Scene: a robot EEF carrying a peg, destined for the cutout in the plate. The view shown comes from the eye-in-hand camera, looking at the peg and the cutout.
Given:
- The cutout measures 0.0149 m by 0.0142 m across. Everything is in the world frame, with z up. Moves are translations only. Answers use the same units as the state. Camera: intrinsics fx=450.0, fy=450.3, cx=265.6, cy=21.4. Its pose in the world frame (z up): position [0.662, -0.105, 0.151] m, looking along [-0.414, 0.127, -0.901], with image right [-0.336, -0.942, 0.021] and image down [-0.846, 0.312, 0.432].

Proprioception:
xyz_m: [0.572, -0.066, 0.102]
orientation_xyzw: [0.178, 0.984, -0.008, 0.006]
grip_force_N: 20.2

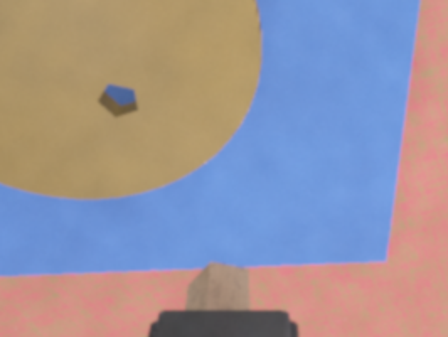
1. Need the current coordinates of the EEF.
[0.572, -0.066, 0.102]
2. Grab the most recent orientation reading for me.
[0.178, 0.984, -0.008, 0.006]
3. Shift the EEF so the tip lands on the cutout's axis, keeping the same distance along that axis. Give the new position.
[0.588, -0.027, 0.102]
